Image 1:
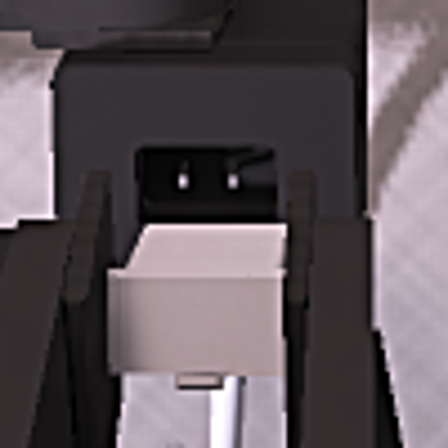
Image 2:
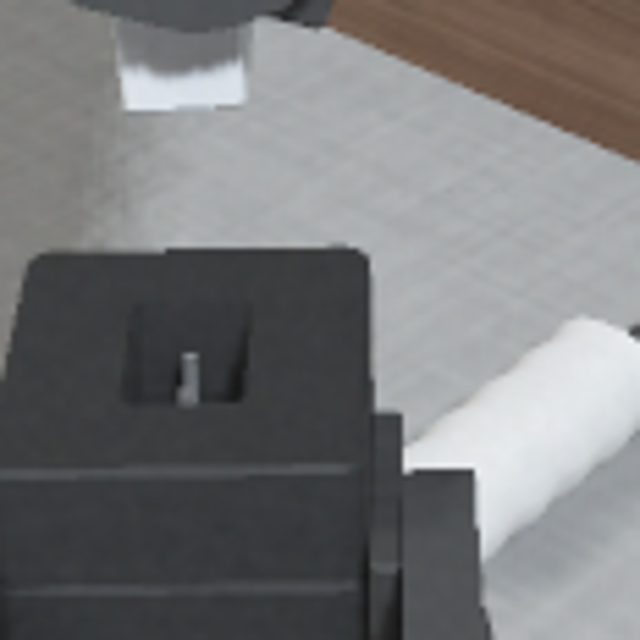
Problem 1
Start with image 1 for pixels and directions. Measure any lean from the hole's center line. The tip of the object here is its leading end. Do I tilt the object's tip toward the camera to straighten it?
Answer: Yes.
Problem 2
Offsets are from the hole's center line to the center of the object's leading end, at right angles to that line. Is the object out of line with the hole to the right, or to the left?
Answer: right
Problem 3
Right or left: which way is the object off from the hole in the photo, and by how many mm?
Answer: Right, 2.5 mm
